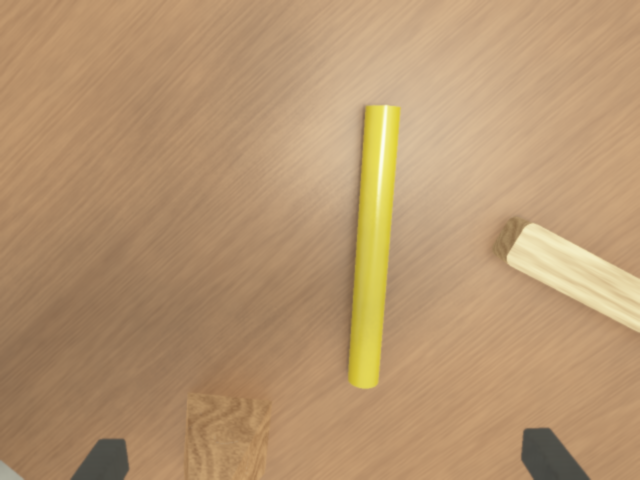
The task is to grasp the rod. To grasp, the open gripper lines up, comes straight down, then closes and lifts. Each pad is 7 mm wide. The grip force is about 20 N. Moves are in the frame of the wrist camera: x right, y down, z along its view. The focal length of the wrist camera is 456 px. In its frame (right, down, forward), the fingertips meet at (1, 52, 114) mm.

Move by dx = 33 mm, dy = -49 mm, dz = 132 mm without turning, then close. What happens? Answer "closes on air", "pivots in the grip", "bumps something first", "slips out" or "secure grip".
secure grip
